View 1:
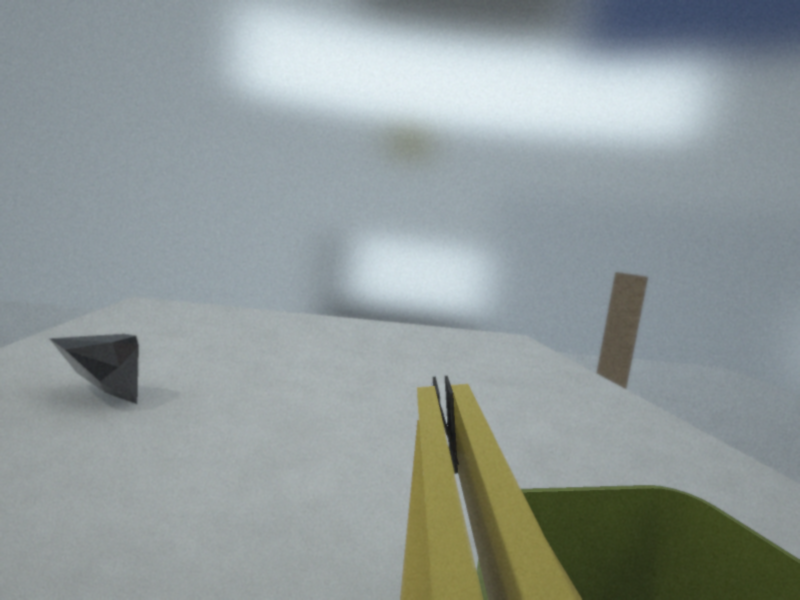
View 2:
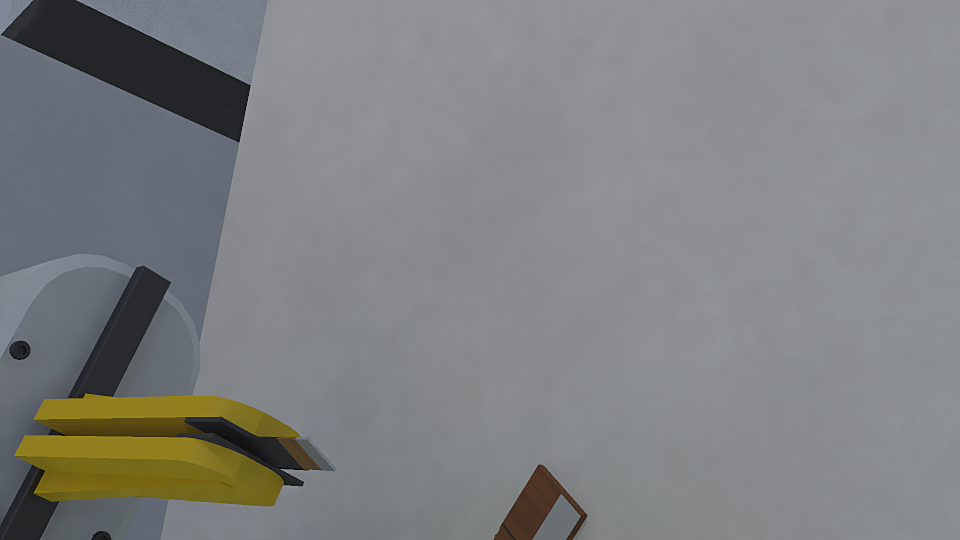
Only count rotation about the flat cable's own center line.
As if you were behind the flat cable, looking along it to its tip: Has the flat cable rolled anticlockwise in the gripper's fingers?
yes
